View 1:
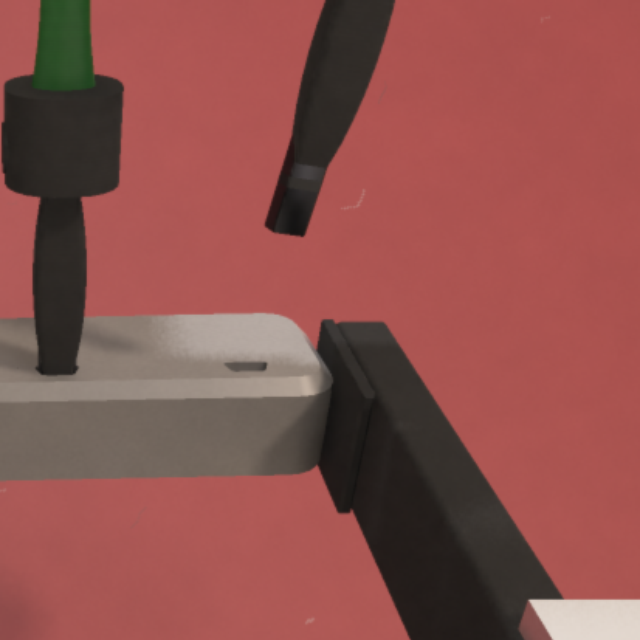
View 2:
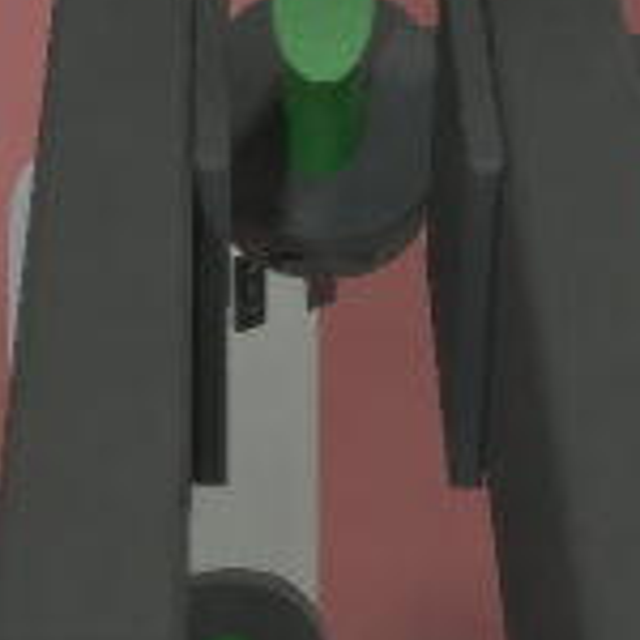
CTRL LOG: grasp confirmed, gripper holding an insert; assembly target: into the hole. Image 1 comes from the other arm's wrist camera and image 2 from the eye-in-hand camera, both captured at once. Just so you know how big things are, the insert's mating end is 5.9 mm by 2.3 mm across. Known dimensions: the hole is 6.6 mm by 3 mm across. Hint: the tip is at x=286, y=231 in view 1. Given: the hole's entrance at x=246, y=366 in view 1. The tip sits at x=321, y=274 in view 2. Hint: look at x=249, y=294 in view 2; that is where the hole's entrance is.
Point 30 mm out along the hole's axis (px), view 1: x=270, y=171
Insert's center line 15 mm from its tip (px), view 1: x=321, y=121
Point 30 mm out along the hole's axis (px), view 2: x=234, y=289
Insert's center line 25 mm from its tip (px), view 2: x=321, y=205
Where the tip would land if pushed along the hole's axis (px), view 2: x=324, y=279
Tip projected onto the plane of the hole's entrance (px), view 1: x=265, y=386
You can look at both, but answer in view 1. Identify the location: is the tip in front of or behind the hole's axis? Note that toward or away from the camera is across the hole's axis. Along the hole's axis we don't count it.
In front
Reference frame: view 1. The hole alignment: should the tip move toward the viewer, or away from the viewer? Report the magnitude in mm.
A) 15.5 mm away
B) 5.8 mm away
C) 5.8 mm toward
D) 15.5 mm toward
B
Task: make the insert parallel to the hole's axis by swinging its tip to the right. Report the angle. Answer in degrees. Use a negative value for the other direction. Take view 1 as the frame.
10
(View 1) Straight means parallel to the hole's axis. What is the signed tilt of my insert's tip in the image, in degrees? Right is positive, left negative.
-10°
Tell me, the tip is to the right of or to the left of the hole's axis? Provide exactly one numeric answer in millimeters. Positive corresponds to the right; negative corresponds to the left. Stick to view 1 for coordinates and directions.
3.1
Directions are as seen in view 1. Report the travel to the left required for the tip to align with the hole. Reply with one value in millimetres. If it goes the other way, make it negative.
3.1
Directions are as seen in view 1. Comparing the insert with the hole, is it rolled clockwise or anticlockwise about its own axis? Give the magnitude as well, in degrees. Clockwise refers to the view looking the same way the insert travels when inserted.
0°
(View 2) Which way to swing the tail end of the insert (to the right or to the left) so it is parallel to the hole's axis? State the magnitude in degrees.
1° left
